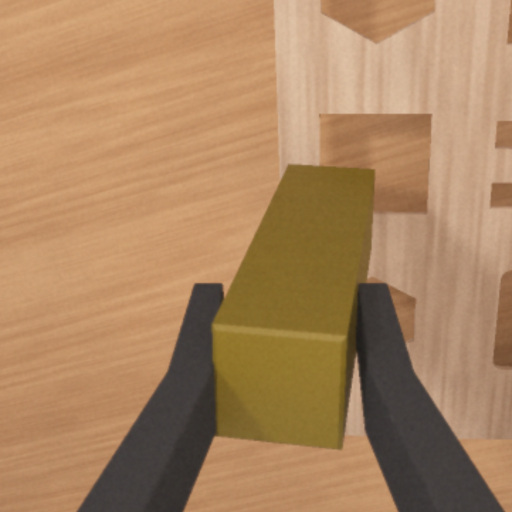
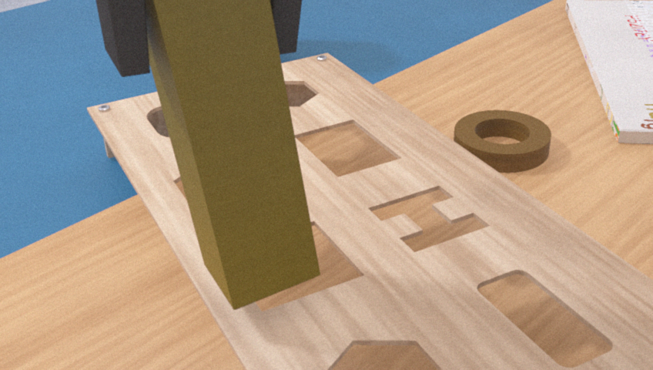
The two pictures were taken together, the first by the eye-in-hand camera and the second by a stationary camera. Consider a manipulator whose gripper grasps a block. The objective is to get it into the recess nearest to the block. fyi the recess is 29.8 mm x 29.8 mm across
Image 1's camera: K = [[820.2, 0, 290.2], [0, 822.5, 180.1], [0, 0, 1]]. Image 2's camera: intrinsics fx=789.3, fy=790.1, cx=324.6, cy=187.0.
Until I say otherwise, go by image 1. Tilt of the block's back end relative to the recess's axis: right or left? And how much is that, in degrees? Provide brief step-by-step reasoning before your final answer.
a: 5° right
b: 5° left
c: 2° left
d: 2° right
Tip at [330, 205]
50 mm back along its center line: [305, 292]
If it were straight, that would be at [325, 311]
The difference has a component of 19.4 px left
At about 4.66 px/mm, that's 19.4 / 4.66 = 4.2 mm
Its back end leans asin(4.2 / 50) = 5° that way, so its tip points right
=> b

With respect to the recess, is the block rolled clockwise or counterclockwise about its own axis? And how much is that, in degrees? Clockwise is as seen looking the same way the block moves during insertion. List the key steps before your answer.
Across its tip, its midline runs from [291, 203] to [370, 208]
Matched to the recess, that would run from [291, 204] to [370, 207]
So it's rolled about 2° clockwise
=> Clockwise, 2°

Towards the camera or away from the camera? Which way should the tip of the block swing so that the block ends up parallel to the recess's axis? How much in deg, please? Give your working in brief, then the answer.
Tip at [330, 205]
50 mm back along its center line: [305, 292]
If it were straight, that would be at [325, 311]
The difference has a component of 17.5 px towards the camera
At about 3.94 px/mm, that's 17.5 / 3.94 = 4.4 mm
Its back end leans asin(4.4 / 50) = 5° that way, so its tip points away from the camera
=> Towards, 5°

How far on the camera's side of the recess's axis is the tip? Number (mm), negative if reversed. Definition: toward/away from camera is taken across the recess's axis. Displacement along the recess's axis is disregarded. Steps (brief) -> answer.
Image 1: tip at [330, 205], recess at [374, 165]
Image 2: tip at [261, 272], recess at [290, 262]
Let g be the gap along the axis, d the offset away from image 1's camera, and s the offset to the right in image 1
s ≈ -11.9 mm
In image 1 it looks 10.1 mm out along the axis: 0.41 g + 0.91 d + 0.06 s = 10.1
In image 2 it looks -1.8 mm out along the axis: 0.8 g - 0.55 d + 0.24 s = -1.8
Solving: g = 7.2 mm, d = 8.6 mm
=> -8.6

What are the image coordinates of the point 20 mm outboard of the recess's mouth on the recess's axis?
[376, 197]

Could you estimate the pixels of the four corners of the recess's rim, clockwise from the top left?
[319, 113], [432, 113], [427, 214], [320, 213]

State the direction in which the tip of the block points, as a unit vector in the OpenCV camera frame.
[0.15, -0.34, 0.93]

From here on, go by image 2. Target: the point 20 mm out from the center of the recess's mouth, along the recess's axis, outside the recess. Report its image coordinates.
[285, 201]

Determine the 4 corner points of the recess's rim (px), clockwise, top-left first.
[219, 250], [314, 220], [364, 275], [261, 311]

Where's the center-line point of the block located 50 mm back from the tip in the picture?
[219, 90]

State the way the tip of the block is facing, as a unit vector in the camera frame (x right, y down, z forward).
[0.15, 0.86, 0.48]

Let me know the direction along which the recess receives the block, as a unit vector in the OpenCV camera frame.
[0.03, 0.85, 0.52]

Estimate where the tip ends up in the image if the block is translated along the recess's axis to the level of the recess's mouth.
[263, 294]

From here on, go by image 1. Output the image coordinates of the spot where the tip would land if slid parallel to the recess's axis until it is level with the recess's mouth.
[331, 194]

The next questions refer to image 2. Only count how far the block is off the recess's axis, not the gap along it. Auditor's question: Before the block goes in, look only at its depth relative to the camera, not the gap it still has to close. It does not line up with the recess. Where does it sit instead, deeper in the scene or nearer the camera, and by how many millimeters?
Nearer the camera, 12.5 mm

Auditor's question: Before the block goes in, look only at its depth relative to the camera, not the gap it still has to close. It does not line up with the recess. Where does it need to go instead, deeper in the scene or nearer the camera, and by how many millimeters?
Deeper in the scene, 12.5 mm
